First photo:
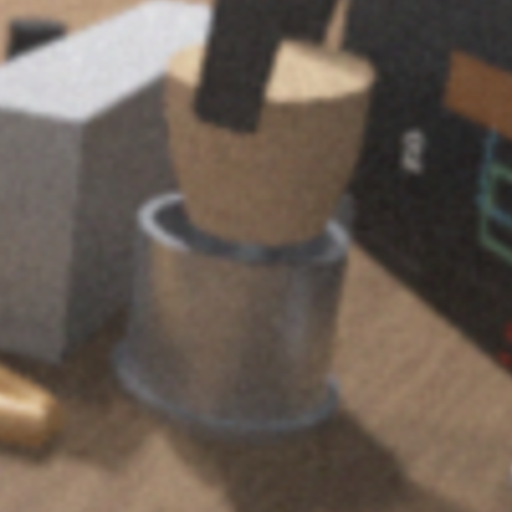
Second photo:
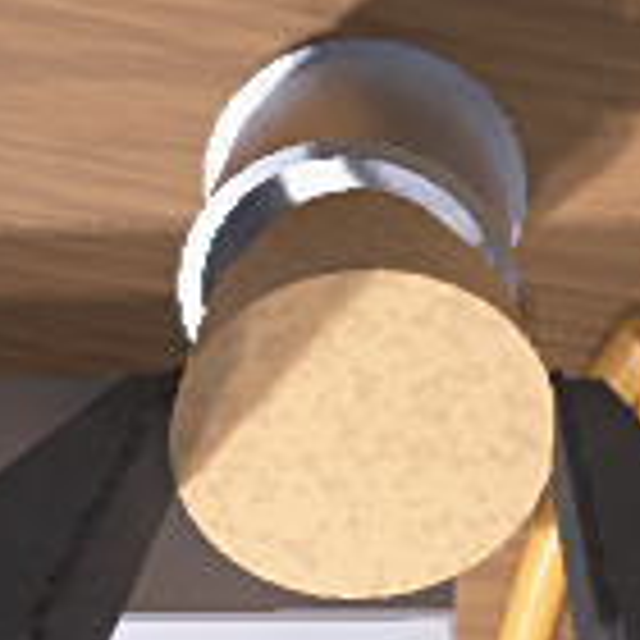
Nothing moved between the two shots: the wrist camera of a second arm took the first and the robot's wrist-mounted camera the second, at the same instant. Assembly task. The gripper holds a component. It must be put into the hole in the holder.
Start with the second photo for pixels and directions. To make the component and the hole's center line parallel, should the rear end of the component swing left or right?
Left

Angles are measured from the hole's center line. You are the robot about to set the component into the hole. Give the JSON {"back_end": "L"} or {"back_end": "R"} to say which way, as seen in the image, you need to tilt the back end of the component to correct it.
{"back_end": "L"}

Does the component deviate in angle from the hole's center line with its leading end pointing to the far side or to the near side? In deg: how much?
Near side, 1°

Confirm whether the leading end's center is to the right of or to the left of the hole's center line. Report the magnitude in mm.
Right, 0.5 mm

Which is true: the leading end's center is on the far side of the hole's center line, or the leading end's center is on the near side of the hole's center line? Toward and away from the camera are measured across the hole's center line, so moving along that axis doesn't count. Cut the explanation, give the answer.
Near side

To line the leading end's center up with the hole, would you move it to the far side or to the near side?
Far side
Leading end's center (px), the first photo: (256, 214)
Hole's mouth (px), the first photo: (242, 227)
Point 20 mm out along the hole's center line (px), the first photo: (258, 100)
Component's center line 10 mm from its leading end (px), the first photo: (260, 153)
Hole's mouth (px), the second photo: (349, 296)
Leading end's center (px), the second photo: (356, 291)
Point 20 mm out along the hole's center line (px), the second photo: (331, 414)
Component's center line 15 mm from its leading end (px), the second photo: (362, 381)
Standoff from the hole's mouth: 2.7 mm
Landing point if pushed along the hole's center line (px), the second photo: (357, 278)
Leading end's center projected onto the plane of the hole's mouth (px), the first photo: (253, 231)

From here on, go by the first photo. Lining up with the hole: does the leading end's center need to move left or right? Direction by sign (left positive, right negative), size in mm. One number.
1.7

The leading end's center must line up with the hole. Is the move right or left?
Left
